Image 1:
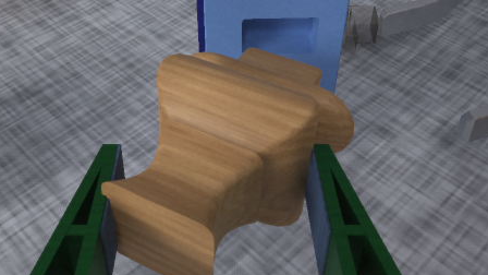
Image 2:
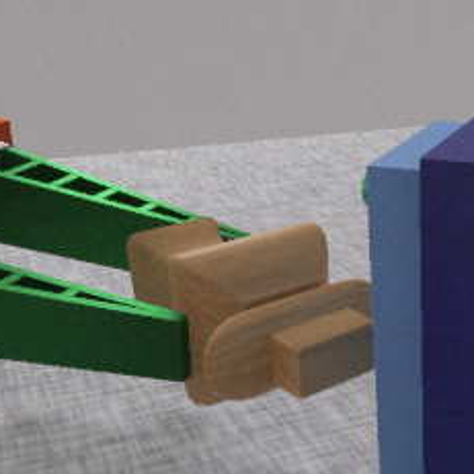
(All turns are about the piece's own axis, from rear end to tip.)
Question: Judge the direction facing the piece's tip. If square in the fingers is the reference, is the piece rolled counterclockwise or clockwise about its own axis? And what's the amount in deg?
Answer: 1° counterclockwise
